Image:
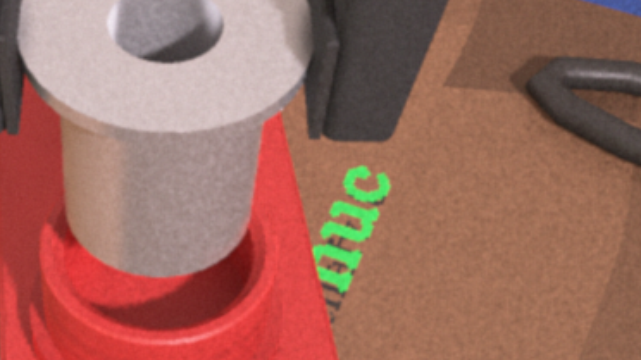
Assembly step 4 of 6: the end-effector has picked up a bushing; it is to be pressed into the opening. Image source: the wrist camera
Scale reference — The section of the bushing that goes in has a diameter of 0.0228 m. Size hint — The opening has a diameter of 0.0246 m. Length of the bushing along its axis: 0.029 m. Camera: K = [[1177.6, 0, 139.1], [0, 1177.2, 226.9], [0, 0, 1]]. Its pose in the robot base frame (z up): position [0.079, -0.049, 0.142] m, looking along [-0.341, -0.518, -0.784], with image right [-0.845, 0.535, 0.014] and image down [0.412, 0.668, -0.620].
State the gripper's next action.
It's lined up and straight, so push it straight in.
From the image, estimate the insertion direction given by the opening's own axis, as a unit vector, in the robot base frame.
[0.00, 0.00, -1.00]
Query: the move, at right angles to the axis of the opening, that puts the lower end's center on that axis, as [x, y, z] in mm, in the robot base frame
[-0.2, 0.2, 0.0]
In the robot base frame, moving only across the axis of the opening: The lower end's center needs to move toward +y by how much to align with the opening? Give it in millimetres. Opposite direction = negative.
0.2
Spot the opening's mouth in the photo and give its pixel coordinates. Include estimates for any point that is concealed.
(159, 242)
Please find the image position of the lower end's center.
(158, 201)
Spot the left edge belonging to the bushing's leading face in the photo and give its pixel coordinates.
(65, 197)
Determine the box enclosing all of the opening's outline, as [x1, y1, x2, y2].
[63, 169, 254, 322]
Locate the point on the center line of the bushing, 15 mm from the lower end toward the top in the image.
(161, 117)
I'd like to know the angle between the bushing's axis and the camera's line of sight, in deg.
40
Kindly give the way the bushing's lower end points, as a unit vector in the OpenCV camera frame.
[-0.01, 0.62, 0.78]
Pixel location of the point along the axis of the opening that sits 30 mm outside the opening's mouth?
(166, 72)
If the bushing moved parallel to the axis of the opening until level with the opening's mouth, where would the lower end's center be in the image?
(156, 242)
